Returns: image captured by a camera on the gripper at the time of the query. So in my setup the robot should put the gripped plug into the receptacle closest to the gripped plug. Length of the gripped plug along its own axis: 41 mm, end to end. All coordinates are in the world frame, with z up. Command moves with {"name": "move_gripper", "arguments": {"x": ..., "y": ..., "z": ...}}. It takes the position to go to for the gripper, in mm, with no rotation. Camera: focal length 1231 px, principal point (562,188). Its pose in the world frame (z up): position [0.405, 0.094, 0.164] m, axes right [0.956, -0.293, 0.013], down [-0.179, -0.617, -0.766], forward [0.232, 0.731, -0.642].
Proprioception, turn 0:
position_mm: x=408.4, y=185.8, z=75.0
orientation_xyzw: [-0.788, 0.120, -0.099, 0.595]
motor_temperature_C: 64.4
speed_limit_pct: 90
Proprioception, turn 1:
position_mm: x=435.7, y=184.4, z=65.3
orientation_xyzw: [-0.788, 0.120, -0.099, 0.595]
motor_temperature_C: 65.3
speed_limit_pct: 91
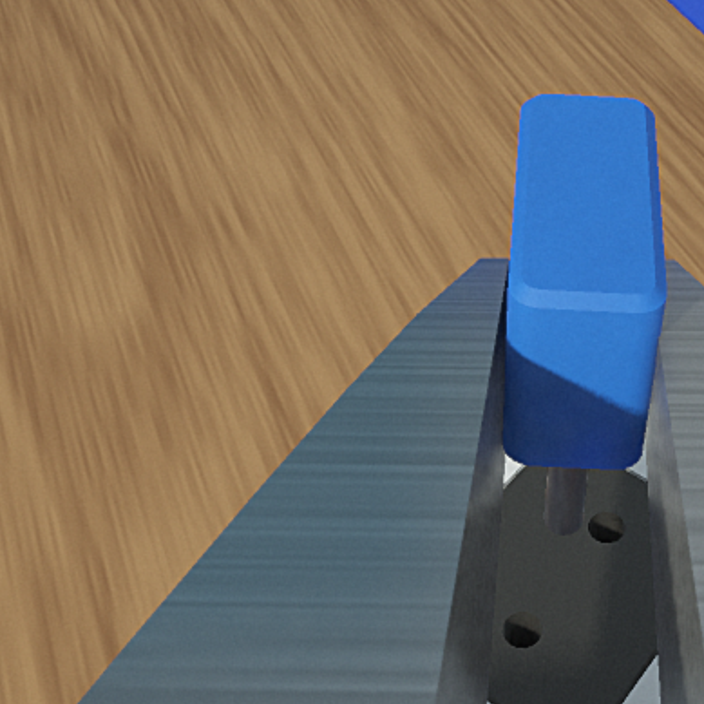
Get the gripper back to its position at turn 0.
{"name": "move_gripper", "arguments": {"x": 408.4, "y": 185.8, "z": 75.0}}
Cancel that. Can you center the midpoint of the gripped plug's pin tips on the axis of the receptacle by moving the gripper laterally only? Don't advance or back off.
{"name": "move_gripper", "arguments": {"x": 436.5, "y": 185.1, "z": 65.3}}
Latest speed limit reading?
91%
